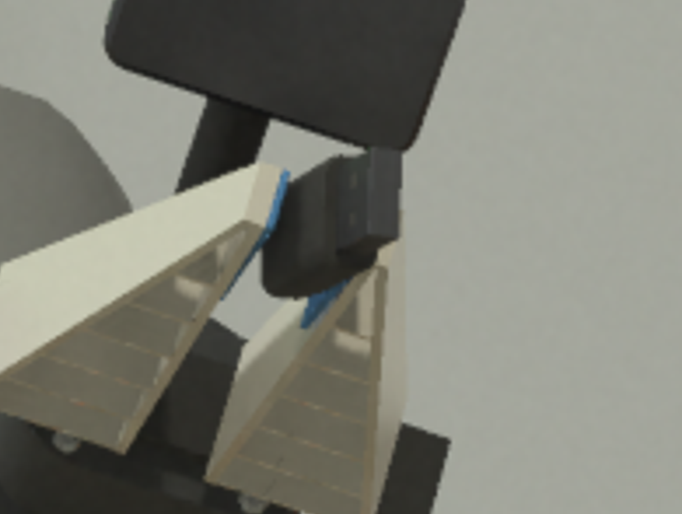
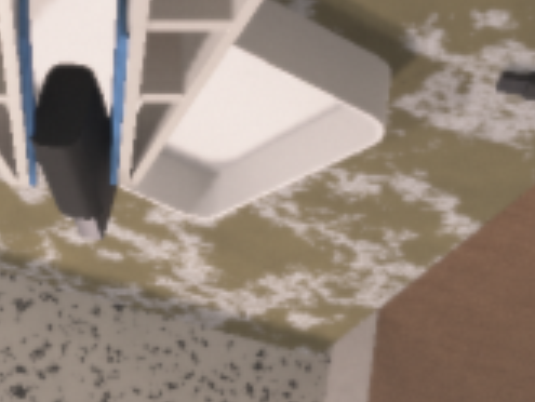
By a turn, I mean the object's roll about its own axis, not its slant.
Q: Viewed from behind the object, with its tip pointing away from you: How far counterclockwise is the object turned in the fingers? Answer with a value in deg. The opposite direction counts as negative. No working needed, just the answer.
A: -14

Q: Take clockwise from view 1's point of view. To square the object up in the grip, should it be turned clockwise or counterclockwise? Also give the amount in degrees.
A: 14° clockwise

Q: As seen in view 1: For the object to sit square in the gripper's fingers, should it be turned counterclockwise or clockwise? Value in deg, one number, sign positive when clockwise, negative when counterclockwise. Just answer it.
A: 14

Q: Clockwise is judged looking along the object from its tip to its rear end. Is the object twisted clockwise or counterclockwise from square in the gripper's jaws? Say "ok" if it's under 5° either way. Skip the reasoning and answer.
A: Counterclockwise
